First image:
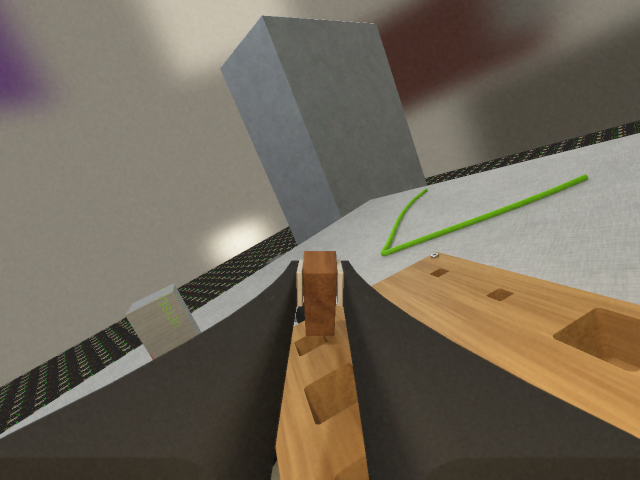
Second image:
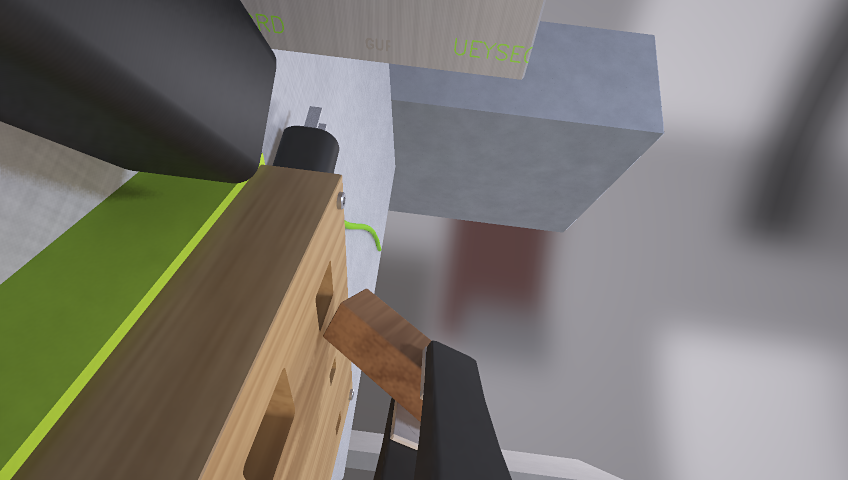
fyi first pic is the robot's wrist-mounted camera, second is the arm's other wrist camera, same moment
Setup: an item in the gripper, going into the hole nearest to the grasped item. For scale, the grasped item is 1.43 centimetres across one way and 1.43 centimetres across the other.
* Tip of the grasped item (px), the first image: (319, 324)
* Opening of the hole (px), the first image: (310, 342)
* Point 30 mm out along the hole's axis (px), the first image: (286, 291)
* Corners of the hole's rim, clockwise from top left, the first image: (294, 342), (319, 328), (328, 341), (299, 357)
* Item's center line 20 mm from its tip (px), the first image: (319, 298)
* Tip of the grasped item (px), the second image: (345, 311)
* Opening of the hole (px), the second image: (325, 295)
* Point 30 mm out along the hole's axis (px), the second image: (427, 309)
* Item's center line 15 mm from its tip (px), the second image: (382, 342)
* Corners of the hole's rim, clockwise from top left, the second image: (330, 258), (333, 293), (319, 333), (315, 298)
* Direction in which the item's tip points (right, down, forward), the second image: [-0.78, -0.58, 0.23]
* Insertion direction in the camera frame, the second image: [-0.99, -0.13, 0.01]
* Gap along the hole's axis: 5.1 mm
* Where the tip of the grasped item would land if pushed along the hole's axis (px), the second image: (328, 309)
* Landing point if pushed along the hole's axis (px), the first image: (323, 332)
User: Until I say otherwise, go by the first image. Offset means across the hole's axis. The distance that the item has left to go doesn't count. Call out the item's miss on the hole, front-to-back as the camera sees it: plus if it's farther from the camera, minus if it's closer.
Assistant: +2.1 mm
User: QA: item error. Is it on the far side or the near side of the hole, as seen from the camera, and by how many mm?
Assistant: Far side, 2.1 mm
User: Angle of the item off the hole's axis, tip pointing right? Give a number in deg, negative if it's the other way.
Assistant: -14
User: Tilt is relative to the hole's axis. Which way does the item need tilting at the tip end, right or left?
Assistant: Right
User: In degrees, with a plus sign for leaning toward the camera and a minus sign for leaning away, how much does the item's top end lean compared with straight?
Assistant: +29°
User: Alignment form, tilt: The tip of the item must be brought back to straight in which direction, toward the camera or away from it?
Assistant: The tip must be brought back 29° toward the camera.
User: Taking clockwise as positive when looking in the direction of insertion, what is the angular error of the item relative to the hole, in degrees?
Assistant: 21°
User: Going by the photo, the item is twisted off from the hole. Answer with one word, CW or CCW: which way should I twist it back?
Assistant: CCW
